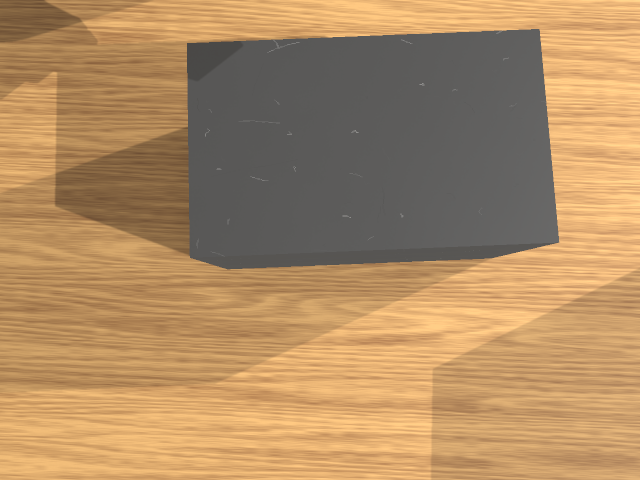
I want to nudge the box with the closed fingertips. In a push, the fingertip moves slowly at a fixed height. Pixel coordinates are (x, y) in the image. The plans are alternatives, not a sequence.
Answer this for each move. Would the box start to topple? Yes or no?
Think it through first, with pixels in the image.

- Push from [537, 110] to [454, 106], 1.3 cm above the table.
Center of mass: [361, 166]
The push is 1.3 cm up, and the edge of the base is 7.2 cm past the center of mass.
Tipping takes table friction over about 5.5, and most tables have less.
Answer: No

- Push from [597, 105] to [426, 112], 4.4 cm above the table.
Center of mass: [361, 166]
The push is 4.4 cm up, and the edge of the base is 7.1 cm past the center of mass.
Tipping takes table friction over about 1.6, and most tables have less.
Answer: No
